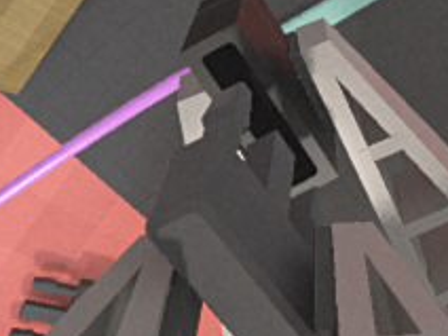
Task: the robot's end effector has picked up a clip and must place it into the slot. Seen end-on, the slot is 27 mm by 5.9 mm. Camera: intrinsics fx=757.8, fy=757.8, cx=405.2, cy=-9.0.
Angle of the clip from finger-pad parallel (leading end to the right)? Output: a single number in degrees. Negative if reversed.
3

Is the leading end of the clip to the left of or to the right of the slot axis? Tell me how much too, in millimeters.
2 mm right

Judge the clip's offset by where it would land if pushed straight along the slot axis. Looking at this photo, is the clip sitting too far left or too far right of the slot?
It's sitting too far right.

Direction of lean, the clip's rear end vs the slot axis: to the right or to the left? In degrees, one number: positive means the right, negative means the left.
-3

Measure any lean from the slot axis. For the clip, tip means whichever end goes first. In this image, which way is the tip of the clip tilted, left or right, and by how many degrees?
Right, 3 degrees

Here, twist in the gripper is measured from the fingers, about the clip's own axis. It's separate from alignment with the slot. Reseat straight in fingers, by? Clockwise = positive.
+30°

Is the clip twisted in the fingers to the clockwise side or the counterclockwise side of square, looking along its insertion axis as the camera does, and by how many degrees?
the counterclockwise side, 30 degrees

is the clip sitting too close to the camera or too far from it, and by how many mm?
too far from the camera, 1 mm

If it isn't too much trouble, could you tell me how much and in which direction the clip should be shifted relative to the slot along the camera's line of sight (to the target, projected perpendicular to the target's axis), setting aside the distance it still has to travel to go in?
1 mm toward the camera

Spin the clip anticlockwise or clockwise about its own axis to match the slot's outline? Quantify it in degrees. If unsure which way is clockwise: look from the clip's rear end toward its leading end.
0°

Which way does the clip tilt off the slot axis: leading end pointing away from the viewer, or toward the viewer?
toward
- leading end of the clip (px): (271, 148)
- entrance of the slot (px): (262, 117)
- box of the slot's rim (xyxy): [198, 39, 320, 190]
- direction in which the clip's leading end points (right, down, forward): [-0.07, -0.39, 0.92]
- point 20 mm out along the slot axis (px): (254, 184)
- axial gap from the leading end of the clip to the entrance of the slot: 8 mm
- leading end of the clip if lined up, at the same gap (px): (259, 143)
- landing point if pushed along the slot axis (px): (273, 122)
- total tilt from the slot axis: 7°
